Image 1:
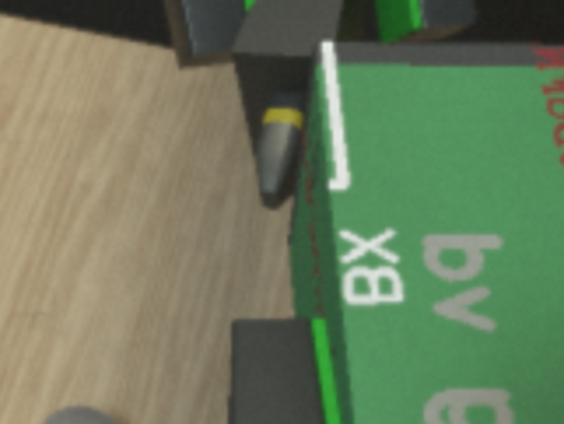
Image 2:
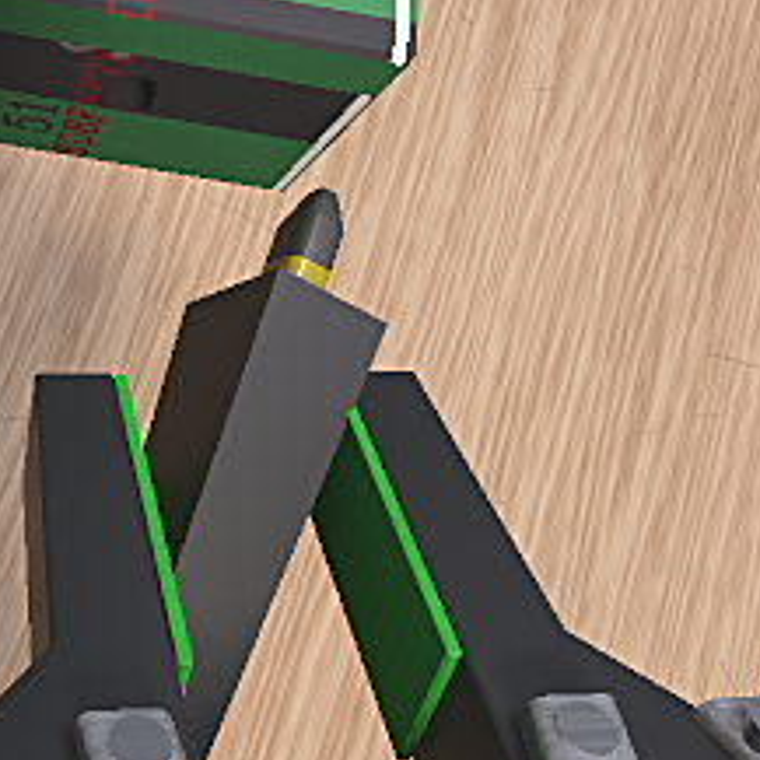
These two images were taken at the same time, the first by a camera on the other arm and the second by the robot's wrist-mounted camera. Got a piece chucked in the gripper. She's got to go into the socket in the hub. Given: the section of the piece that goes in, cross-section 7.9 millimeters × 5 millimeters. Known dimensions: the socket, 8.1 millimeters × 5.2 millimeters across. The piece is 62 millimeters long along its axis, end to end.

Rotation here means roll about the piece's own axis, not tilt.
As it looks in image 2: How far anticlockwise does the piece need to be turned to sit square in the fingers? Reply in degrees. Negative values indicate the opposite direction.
+12
